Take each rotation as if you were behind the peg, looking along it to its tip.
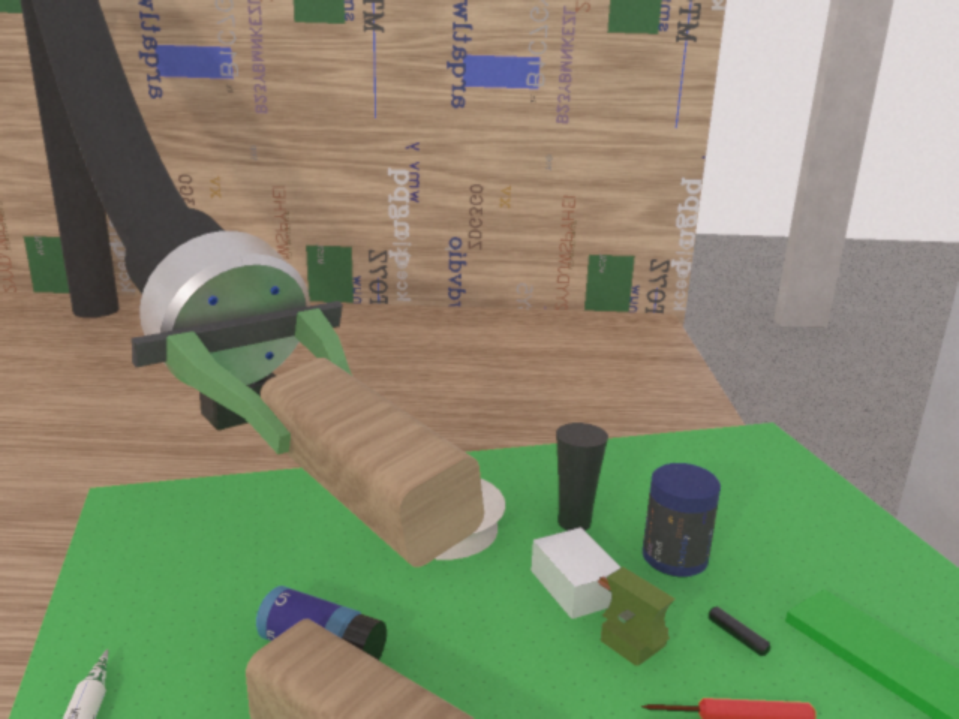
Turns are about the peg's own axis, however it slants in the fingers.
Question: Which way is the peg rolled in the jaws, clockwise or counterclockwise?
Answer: clockwise
